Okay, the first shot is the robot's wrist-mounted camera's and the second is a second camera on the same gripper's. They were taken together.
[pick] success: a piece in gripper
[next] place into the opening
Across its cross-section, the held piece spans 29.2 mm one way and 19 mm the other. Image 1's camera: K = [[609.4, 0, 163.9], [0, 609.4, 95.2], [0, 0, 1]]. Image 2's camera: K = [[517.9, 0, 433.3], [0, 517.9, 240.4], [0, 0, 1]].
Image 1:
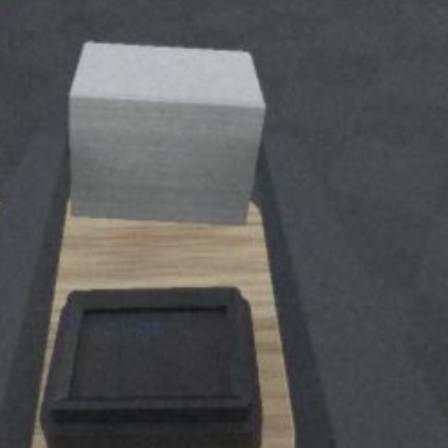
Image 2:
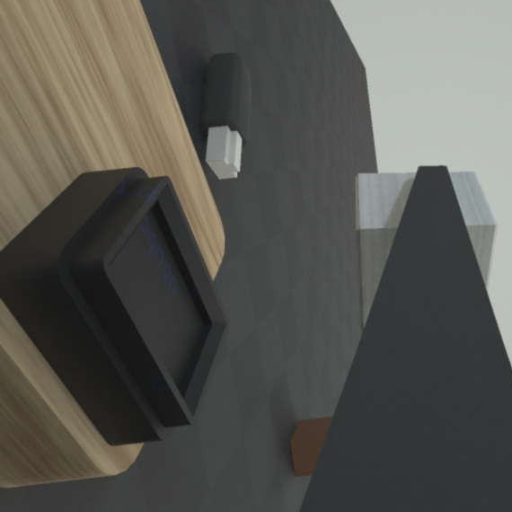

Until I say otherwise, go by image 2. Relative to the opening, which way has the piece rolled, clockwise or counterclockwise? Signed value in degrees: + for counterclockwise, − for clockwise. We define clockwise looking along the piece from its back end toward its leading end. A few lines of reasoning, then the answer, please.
Across its leading end, its midline runs from (355, 201) to (360, 315)
Matched to the opening, that would run from (355, 201) to (360, 316)
So it's rolled about 1° counterclockwise
Answer: 1
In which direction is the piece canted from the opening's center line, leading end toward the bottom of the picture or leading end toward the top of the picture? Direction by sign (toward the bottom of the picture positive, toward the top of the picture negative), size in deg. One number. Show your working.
Leading end at (358, 263)
20 mm back along its center line: (459, 259)
If it were straight, that would be at (460, 252)
The difference has a component of 6.9 px toward the bottom of the picture
At about 5.06 px/mm, that's 6.9 / 5.06 = 1.4 mm
Its back end leans asin(1.4 / 20) = 4° that way, so its leading end points toward the top of the picture
Answer: -4
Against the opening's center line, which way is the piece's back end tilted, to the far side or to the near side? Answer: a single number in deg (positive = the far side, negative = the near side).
7
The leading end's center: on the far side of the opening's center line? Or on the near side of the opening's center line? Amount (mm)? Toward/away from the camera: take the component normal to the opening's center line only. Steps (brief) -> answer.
Image 2: leading end at (358, 263), opening at (180, 300)
Image 1: leading end at (159, 189), opening at (150, 342)
Let g be the gap along the axis, d the offset away from image 2's camera, and s the offset downward in image 2
s ≈ -3.1 mm
In image 2 it looks 31.4 mm out along the axis: 0.9 g + 0.43 d + 0.01 s = 31.4
In image 1 it looks 4.6 mm across the axis (right is positive): 0.72 d + 0.7 s = 4.6
Solving: g = 30.4 mm, d = 9.4 mm
Answer: Far side, 9.4 mm
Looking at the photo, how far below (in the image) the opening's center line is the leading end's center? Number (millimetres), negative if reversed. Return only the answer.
-3.1
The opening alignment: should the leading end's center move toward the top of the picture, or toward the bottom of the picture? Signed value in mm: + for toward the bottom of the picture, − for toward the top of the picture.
3.1
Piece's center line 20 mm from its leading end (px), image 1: (166, 91)
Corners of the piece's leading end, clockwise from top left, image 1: (87, 157), (231, 165), (241, 226), (75, 217)
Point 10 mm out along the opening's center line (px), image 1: (146, 307)
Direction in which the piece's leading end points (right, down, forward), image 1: [-0.06, 0.88, 0.48]
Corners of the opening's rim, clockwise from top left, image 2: (168, 198), (221, 322), (192, 400), (121, 266)
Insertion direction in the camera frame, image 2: [-0.99, 0.11, -0.02]
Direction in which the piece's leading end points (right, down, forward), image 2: [-0.99, 0.04, -0.14]
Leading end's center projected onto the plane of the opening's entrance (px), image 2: (202, 280)
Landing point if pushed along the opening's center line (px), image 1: (169, 302)
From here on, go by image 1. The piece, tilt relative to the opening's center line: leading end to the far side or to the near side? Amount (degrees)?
Near side, 2 degrees
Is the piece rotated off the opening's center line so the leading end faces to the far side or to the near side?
Near side
